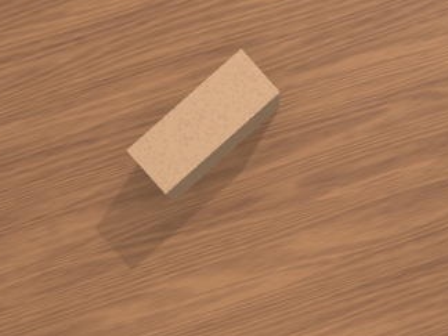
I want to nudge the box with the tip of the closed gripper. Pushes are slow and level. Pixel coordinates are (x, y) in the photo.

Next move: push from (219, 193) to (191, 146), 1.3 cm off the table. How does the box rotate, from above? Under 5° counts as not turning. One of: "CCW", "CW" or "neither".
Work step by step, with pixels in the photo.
In the photo, it goes mostly up.
The center of mass is at (206, 128).
The push's line passes left of the center of mass.
Pushing up, left of the center of mass, turns it clockwise.
Answer: CW
